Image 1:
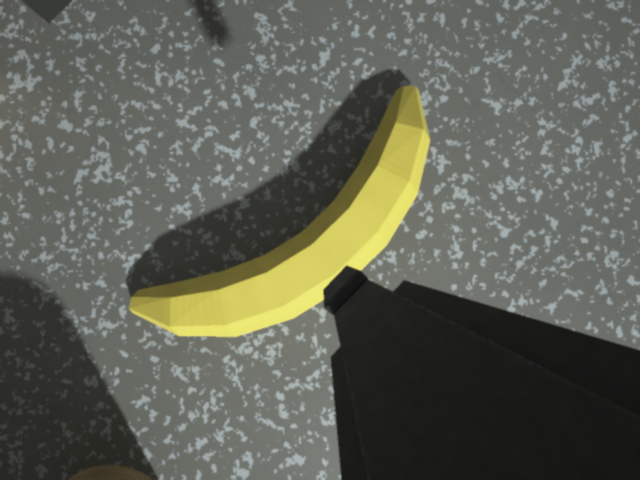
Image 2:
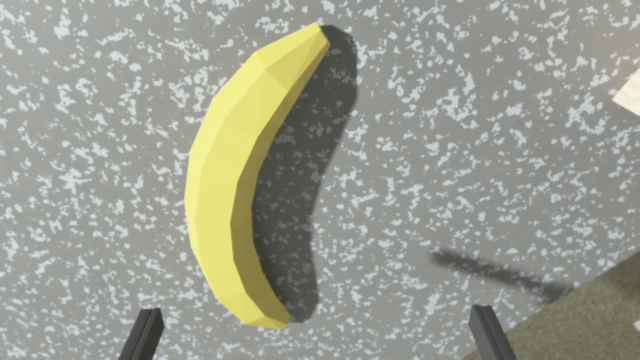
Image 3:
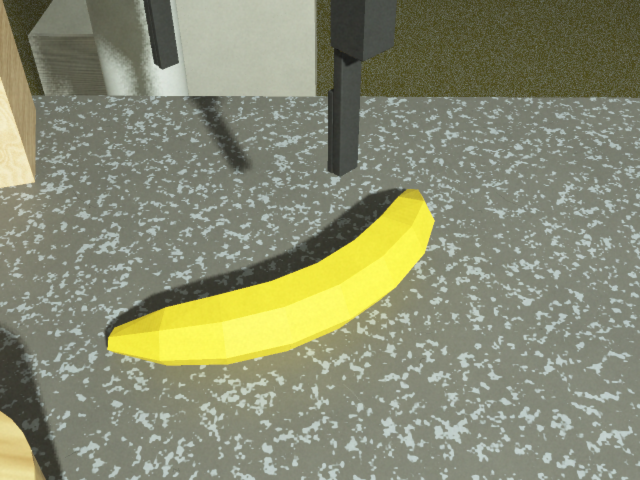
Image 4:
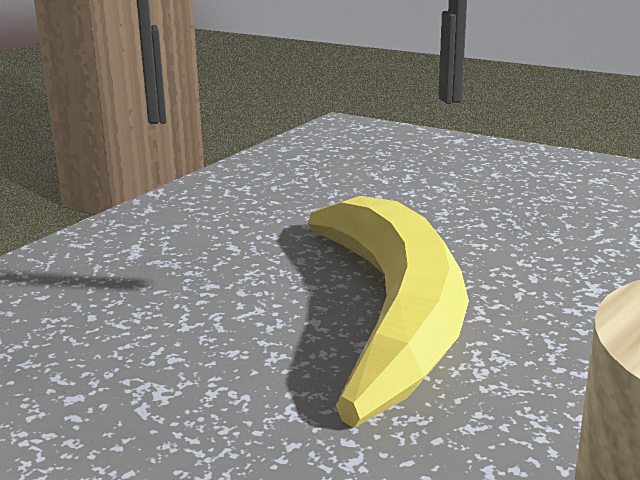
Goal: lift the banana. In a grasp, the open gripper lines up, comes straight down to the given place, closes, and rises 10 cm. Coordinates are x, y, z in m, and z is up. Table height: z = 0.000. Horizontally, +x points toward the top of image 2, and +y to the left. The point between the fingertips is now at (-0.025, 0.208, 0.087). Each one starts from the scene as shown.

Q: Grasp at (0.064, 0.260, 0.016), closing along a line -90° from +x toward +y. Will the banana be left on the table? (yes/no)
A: yes

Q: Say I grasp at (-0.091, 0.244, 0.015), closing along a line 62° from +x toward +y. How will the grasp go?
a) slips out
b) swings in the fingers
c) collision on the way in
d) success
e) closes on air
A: a

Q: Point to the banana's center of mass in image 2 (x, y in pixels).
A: (238, 205)
